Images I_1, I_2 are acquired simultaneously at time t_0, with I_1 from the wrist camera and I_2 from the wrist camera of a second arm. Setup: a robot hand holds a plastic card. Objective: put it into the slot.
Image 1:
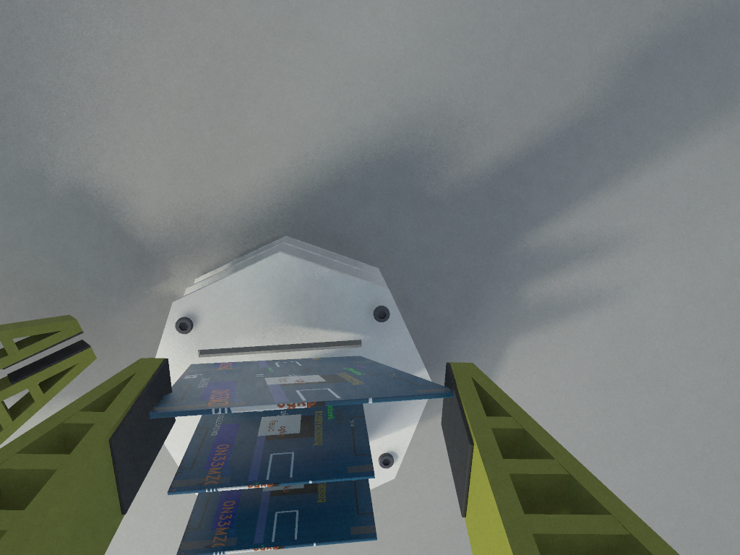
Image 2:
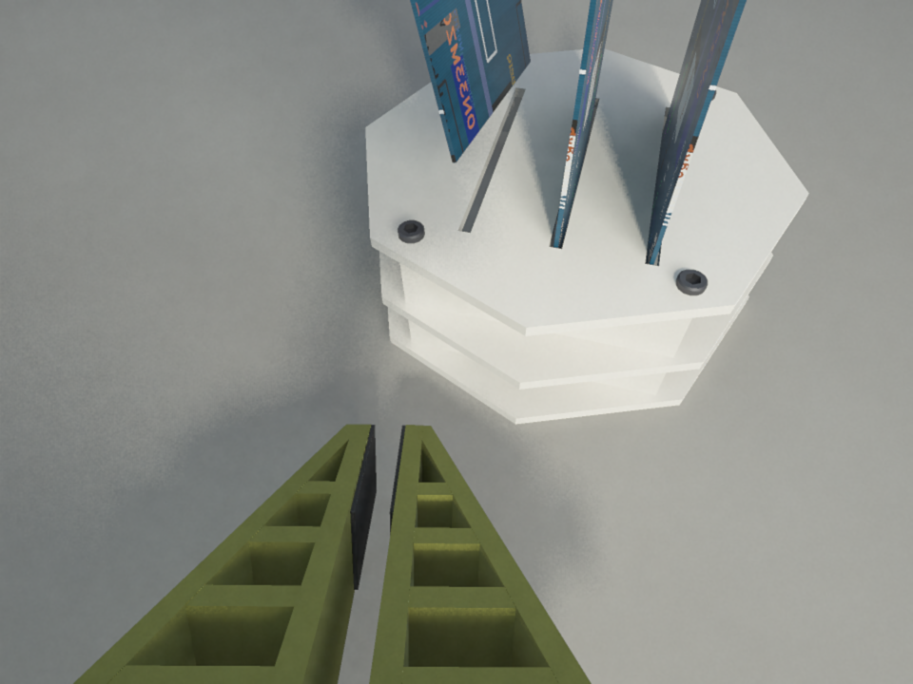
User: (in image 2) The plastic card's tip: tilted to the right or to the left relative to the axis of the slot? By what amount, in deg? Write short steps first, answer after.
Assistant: Tip at (497, 106)
10 mm back along its center line: (487, 58)
If it were straight, that would be at (498, 61)
The difference has a component of 10.9 px to the left
At about 4.83 px/mm, that's 10.9 / 4.83 = 2.3 mm
Its tail end leans asin(2.3 / 10) = 13° that way, so its tip points to the right
Final answer: right, 13 degrees

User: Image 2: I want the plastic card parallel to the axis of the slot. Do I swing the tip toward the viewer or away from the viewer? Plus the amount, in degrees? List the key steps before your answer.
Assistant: If it were straight, the plastic card would be seen about 58° from end-on
It's seen about 71° from end-on
Its tail end leans 71 - 58 = 13° away from the viewer, so its tip points toward the viewer
Final answer: away, 13 degrees

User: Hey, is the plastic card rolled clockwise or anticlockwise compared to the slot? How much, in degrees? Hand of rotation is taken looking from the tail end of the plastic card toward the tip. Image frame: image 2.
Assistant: clockwise, 3 degrees

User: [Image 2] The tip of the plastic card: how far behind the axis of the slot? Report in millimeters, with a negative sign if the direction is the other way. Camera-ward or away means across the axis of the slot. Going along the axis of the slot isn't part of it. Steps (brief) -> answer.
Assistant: Image 2: tip at (497, 106), slot at (495, 151)
Image 1: tip at (278, 361), slot at (281, 348)
Let g be the gap along the axis, d the offset away from image 2's camera, and s the offset to the right in image 2
s ≈ 0.0 mm
In image 2 it looks 9.6 mm out along the axis: 0.81 g + 0.59 d = 9.6
In image 1 it looks 0.0 mm across the axis (right is positive): 0.89 d + 0.46 s = 0.0
Solving: g = 11.9 mm, d = 0.0 mm
Final answer: 0.0

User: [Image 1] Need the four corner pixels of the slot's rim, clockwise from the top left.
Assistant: (197, 349), (361, 339), (361, 347), (198, 357)

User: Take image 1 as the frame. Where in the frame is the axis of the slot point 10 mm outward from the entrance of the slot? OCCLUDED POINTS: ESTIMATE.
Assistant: (278, 359)

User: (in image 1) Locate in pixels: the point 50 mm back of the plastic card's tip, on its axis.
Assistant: (294, 379)

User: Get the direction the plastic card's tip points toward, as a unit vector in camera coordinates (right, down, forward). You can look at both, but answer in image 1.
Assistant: [-0.24, 0.05, 0.97]

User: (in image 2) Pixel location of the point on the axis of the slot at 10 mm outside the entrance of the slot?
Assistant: (496, 113)

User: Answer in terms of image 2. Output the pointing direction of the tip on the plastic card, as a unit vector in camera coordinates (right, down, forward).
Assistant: [0.24, 0.74, 0.63]

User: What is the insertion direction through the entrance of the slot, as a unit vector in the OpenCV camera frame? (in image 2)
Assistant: [0.03, 0.59, 0.81]

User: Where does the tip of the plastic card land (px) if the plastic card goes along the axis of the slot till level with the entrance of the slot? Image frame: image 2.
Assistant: (495, 151)

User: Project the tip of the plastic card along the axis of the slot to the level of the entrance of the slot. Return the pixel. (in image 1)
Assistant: (280, 348)

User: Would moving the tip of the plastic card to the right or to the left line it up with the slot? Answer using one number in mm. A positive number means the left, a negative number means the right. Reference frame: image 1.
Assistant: 0.0

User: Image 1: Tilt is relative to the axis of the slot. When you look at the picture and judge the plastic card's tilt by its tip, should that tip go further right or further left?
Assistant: The tip should go further right.

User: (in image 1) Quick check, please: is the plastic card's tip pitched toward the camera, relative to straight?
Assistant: No
